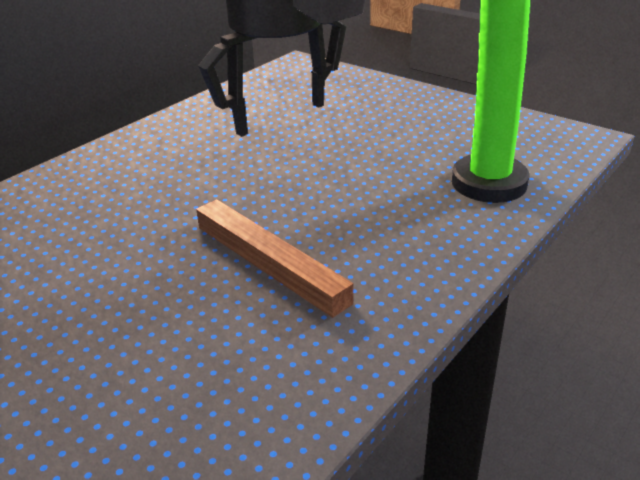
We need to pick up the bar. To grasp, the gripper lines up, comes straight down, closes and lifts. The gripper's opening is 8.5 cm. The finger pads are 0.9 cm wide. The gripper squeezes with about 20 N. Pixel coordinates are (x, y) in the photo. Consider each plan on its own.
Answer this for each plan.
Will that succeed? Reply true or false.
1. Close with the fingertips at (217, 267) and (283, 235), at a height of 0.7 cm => true
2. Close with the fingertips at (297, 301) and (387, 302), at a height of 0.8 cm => false
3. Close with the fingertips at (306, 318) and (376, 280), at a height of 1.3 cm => true
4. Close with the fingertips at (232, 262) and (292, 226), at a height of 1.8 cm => true
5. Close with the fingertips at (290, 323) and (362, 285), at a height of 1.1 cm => true
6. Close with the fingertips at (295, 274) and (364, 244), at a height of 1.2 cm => false
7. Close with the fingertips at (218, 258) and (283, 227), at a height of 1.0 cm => true
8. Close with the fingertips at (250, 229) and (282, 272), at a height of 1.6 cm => false
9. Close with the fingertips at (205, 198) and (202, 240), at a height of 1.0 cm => false
